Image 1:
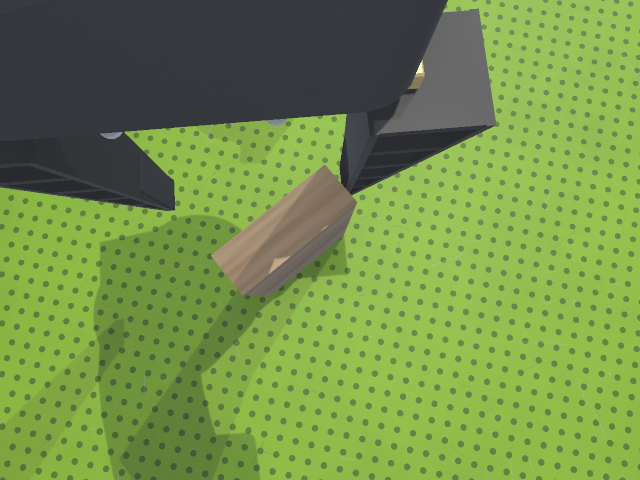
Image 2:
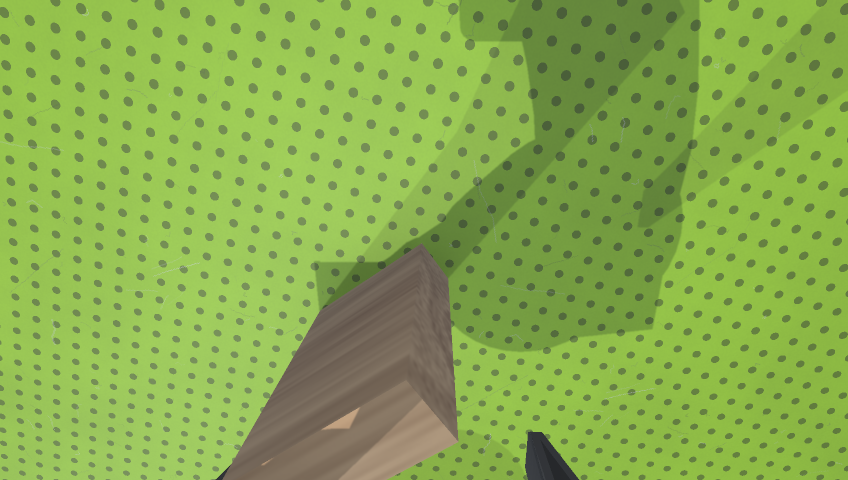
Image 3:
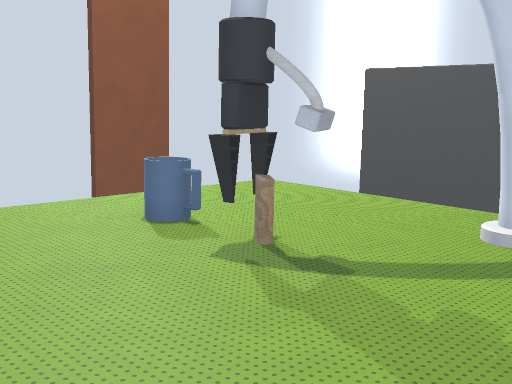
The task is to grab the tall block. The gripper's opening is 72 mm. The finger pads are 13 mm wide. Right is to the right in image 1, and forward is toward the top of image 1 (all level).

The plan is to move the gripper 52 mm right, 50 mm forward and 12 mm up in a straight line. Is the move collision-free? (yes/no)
yes
